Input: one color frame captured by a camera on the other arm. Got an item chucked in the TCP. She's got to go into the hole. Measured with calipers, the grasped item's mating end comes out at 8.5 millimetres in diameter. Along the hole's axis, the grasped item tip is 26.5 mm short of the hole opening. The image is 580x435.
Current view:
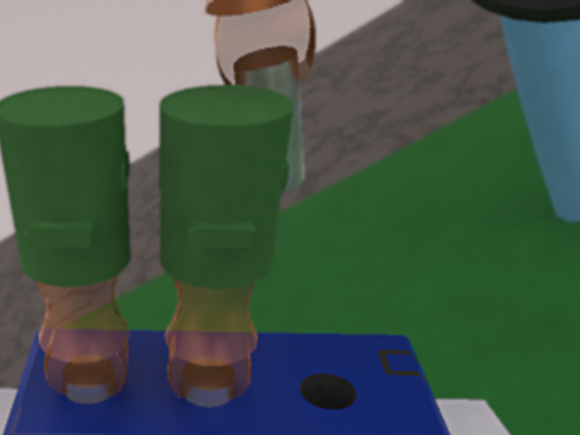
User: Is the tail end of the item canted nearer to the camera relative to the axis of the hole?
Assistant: yes
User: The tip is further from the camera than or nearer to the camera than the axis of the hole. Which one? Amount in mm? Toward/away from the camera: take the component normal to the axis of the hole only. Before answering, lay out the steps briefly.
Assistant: Tip at x=276, y=182, hole at x=328, y=390
Gap along the axis ≈ 26.5 mm
Pushed straight in, it lands at x=258, y=326
Its miss has a component of 53.0 px further from the camera
Scale that way ≈ 3.54 px/mm
Offset = 53.0 / 3.54 = 15.0 mm
Answer: 15.0 mm further
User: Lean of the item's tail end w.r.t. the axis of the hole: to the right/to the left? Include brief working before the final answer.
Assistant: Tip at x=276, y=182
20 mm back along its center line: x=263, y=37
If it were straight, that would be at x=295, y=31
The difference has a component of 30.1 px to the left
At about 7.76 px/mm, that's 30.1 / 7.76 = 3.9 mm
Its tail end leans asin(3.9 / 20) = 11° that way, so its tip points to the right
Answer: left
